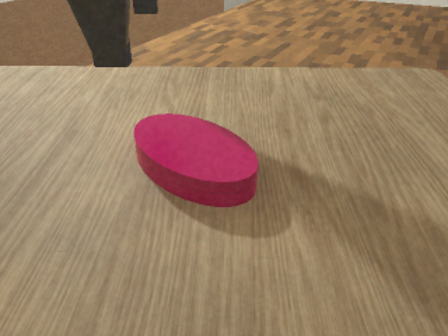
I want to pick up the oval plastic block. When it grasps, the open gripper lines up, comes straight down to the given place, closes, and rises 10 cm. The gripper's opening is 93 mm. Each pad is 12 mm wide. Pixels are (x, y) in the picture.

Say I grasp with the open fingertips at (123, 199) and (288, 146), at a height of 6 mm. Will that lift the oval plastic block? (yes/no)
yes
